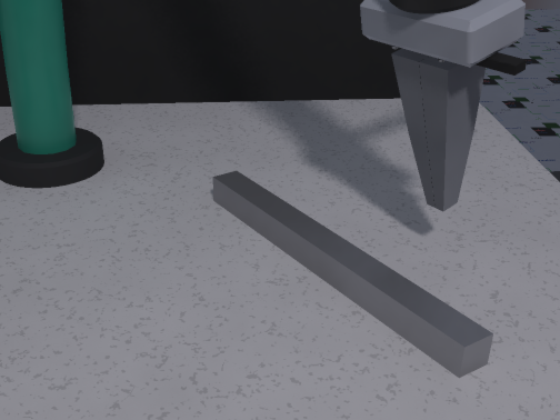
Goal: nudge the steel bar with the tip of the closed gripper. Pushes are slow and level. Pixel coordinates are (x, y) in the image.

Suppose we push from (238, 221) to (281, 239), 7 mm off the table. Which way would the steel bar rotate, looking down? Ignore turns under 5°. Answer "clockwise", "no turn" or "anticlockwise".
no turn
